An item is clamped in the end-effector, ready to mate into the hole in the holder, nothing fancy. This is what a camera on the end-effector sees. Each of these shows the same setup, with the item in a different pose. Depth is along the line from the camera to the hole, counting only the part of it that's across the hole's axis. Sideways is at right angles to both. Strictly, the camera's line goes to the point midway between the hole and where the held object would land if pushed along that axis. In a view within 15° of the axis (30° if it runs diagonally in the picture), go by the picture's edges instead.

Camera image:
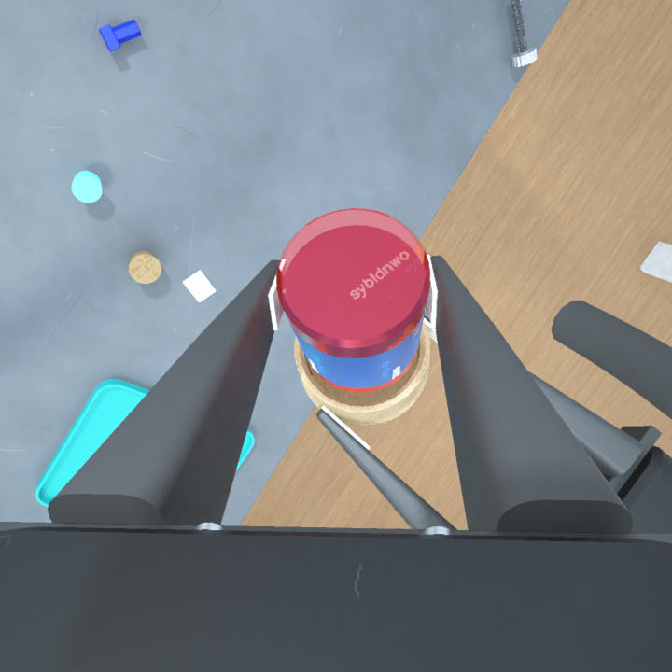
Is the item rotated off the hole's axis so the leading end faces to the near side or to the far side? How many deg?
0.0 deg
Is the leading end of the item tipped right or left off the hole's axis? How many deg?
0.0 deg
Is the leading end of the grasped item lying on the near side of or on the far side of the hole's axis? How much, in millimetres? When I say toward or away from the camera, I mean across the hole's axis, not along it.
0 mm

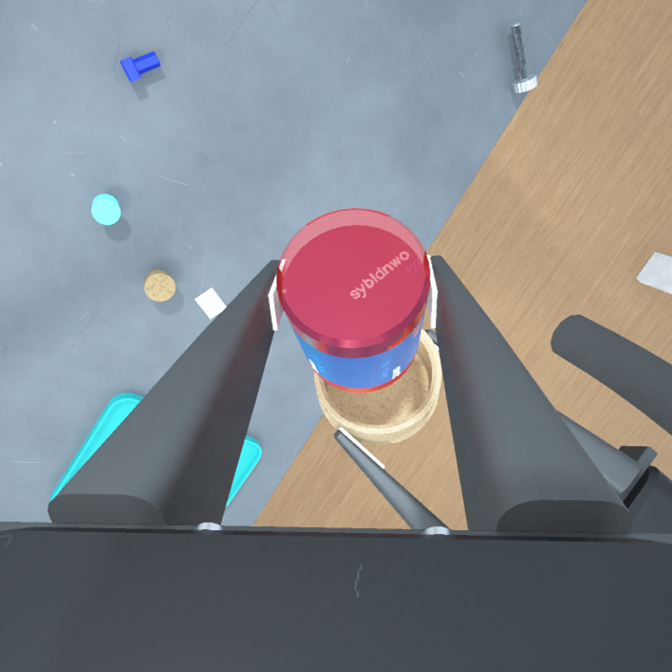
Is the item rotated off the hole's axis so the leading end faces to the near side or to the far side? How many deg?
0.7 deg to the far side
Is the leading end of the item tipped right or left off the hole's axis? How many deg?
0.3 deg right
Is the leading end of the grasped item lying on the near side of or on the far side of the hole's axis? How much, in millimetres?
7 mm to the far side

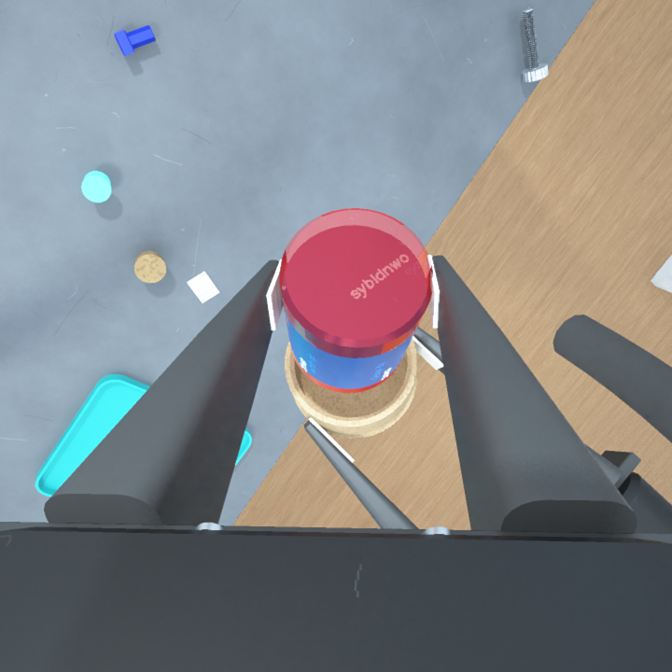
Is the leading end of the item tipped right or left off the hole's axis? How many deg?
6.5 deg left
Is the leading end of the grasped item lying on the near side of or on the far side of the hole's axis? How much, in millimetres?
5 mm to the far side

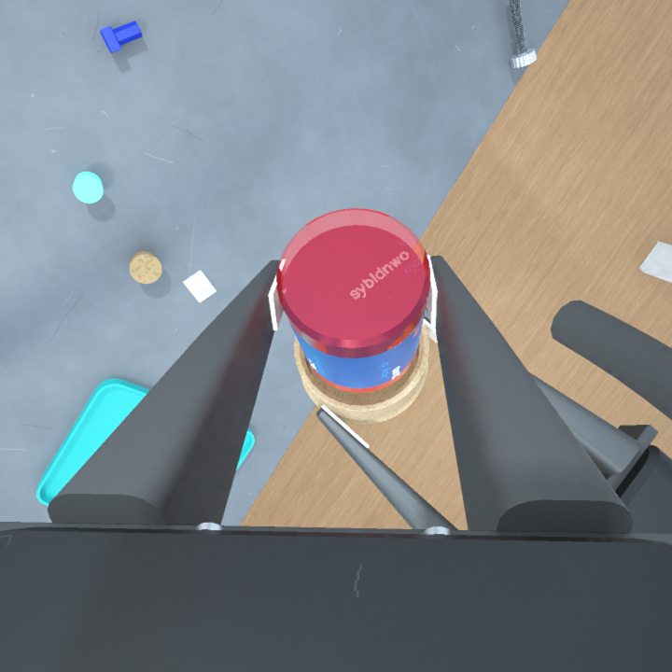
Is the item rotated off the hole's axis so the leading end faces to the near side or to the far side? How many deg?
0.0 deg
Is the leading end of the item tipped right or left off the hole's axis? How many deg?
0.2 deg left
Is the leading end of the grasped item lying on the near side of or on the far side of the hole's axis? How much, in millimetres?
1 mm to the near side

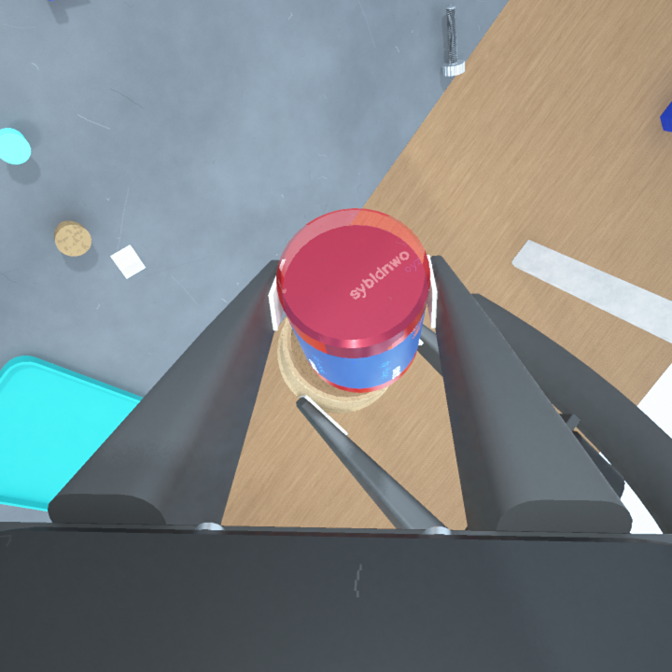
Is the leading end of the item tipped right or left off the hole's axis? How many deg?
12.6 deg right
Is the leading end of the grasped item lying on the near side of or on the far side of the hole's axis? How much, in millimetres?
5 mm to the near side

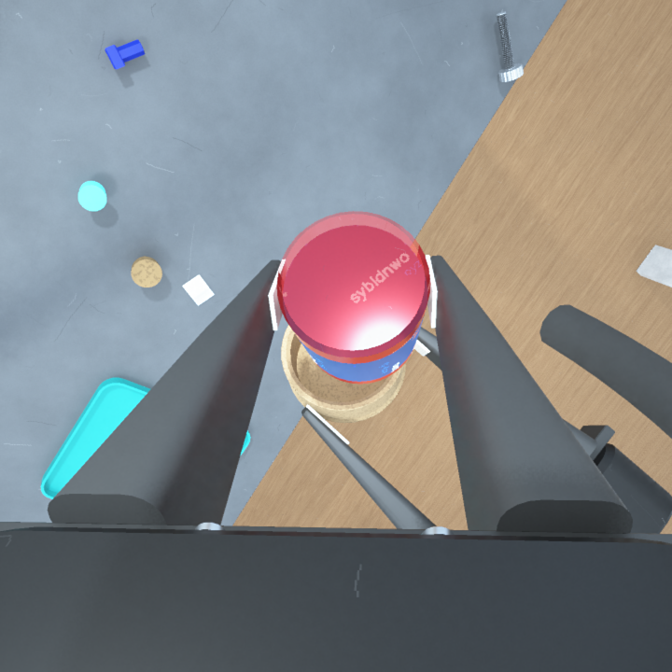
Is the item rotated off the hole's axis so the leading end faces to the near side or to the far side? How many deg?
6.2 deg to the far side
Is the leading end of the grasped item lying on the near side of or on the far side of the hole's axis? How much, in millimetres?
2 mm to the near side

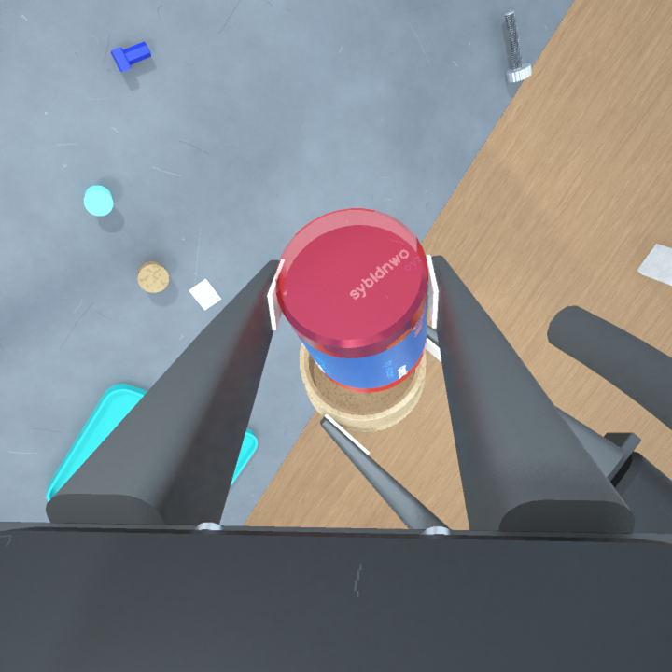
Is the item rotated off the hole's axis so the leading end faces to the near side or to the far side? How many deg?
0.5 deg to the near side
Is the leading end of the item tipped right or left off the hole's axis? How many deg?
3.9 deg right
